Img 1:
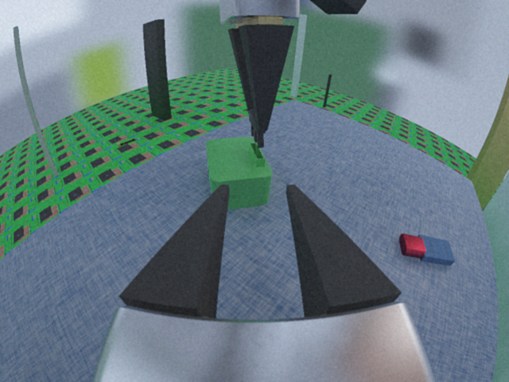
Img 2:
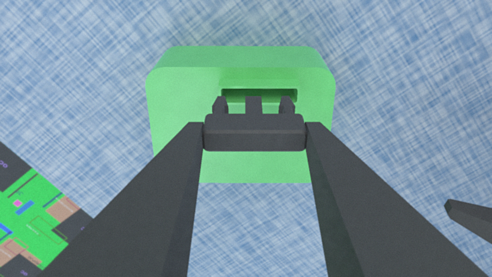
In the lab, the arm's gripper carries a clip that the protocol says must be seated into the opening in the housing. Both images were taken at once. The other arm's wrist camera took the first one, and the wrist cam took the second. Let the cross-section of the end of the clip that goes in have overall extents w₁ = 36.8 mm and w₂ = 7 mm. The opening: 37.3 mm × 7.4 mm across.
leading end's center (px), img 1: [257, 141]
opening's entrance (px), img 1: [256, 150]
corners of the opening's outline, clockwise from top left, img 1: [250, 143], [255, 143], [263, 158], [257, 159]
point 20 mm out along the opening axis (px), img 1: [257, 135]
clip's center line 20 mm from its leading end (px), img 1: [256, 125]
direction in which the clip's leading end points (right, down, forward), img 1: [0.03, 0.74, 0.68]
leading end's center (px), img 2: [253, 102]
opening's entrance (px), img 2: [259, 95]
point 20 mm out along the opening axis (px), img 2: [260, 111]
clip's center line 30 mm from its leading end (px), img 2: [254, 137]
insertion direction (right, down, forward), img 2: [0.00, -0.46, 0.89]
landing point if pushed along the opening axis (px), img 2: [252, 94]
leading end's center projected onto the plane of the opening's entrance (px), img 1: [256, 149]
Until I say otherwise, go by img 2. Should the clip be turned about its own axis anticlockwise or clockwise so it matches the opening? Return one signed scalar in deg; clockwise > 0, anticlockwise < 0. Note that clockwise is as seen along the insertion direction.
0
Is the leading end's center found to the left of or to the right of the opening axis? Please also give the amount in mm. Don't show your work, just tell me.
left, 3 mm
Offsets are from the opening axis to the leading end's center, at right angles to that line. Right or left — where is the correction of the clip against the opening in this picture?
Right
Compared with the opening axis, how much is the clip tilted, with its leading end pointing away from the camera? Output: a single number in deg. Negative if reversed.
-5
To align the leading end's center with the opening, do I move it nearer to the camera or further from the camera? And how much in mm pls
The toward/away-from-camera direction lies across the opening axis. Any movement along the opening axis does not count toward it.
further, 1 mm
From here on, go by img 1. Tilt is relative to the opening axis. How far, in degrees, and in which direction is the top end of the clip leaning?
5° to the left
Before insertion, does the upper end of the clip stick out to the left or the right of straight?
left
